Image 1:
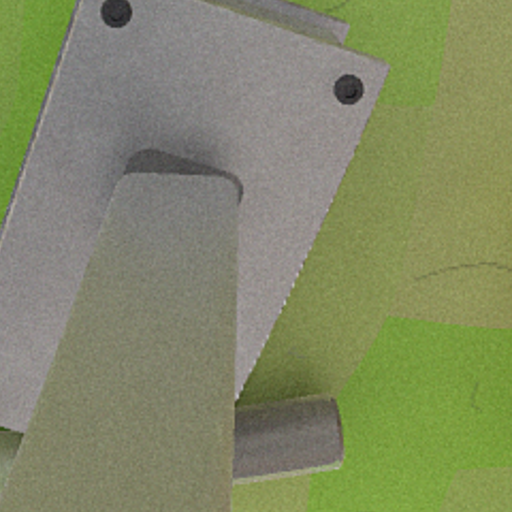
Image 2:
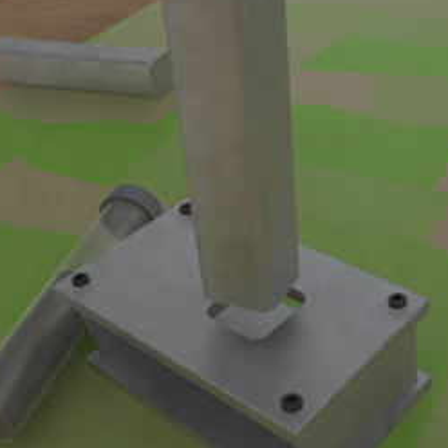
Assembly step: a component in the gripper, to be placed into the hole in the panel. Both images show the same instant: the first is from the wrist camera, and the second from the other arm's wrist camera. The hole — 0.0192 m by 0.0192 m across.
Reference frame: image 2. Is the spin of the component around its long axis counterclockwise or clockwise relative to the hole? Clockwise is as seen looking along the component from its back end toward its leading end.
counterclockwise
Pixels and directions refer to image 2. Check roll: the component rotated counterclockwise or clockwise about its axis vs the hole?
counterclockwise
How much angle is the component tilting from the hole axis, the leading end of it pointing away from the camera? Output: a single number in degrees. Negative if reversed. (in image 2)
-5
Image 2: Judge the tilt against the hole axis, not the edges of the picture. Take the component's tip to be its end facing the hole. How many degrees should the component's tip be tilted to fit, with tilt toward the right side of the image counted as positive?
6°
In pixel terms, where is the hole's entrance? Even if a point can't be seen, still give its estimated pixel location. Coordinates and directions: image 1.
(172, 213)
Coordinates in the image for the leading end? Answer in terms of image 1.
(174, 229)
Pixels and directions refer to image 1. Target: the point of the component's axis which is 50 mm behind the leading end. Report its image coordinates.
(140, 421)
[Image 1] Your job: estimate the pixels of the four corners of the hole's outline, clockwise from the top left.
(135, 142), (250, 178), (206, 279), (95, 246)
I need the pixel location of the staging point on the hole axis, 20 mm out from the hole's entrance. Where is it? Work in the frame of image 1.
(179, 274)
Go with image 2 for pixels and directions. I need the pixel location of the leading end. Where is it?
(252, 285)
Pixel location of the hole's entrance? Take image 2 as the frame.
(256, 304)
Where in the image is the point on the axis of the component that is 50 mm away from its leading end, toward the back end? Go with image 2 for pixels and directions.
(232, 77)
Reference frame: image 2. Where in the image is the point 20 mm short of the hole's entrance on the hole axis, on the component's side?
(241, 238)
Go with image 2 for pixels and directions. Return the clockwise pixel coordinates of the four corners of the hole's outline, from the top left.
(200, 312), (255, 270), (311, 296), (257, 343)
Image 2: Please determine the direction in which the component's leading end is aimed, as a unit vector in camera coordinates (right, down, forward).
[0.02, 0.82, 0.57]
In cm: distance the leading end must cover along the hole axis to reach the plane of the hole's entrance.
0.61 cm
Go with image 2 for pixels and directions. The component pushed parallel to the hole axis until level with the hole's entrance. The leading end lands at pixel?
(256, 305)
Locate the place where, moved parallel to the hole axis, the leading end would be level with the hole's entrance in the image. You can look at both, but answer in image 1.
(172, 212)
